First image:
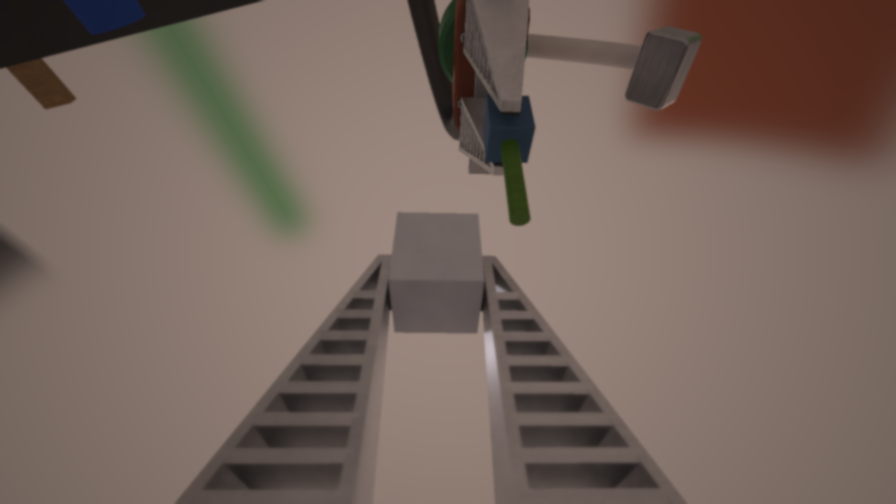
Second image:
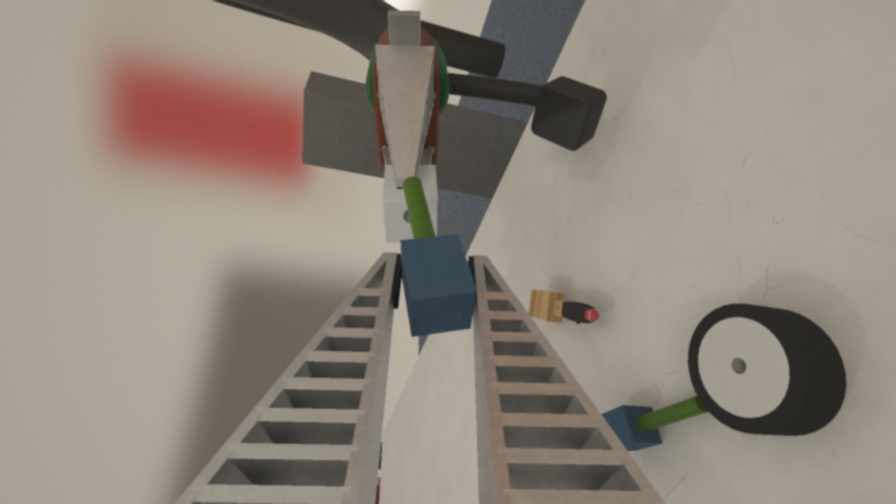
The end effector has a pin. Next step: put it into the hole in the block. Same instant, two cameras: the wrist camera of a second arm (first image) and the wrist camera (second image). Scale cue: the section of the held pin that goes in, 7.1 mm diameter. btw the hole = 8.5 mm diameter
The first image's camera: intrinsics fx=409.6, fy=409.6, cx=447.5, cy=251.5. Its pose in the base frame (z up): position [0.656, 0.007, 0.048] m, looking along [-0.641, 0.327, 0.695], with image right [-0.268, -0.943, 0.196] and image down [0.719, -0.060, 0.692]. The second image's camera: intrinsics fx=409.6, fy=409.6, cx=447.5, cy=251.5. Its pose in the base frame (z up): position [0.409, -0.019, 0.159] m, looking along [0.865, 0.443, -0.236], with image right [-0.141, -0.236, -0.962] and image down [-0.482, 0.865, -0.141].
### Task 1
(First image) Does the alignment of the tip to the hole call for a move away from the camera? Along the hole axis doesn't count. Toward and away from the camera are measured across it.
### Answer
No
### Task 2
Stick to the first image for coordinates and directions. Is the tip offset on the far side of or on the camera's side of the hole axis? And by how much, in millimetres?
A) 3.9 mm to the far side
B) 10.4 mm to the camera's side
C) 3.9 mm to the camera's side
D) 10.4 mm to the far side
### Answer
A
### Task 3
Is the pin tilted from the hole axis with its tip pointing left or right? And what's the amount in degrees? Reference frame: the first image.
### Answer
1° left
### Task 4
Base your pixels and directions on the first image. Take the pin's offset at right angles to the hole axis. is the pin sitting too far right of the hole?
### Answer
yes
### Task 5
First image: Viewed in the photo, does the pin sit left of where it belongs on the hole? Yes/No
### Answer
No
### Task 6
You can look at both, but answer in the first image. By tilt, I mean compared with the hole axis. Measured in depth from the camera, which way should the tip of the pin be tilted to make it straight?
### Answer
Toward the camera
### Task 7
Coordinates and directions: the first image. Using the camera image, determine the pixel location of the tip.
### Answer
(519, 219)
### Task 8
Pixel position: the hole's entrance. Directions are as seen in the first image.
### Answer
(448, 238)
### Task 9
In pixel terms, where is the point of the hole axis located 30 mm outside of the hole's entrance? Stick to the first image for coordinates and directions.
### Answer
(448, 183)
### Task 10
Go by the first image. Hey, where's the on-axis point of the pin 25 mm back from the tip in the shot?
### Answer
(512, 168)
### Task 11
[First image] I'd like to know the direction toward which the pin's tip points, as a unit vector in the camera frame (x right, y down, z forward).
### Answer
[0.00, 0.79, -0.61]
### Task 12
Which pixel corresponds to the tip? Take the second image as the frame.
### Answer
(412, 184)
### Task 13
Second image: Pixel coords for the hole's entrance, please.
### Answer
(412, 216)
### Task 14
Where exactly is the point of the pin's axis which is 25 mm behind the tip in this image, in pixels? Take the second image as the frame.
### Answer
(422, 228)
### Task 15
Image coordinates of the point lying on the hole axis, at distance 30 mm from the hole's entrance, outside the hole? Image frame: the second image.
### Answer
(412, 267)
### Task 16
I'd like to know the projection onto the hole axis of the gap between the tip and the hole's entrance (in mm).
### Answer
10.1
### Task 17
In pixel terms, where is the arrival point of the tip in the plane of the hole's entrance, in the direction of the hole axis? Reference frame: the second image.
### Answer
(412, 169)
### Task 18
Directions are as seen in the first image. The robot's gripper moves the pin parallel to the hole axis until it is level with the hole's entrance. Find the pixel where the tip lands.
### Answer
(524, 239)
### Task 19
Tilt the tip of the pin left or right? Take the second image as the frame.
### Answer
Right
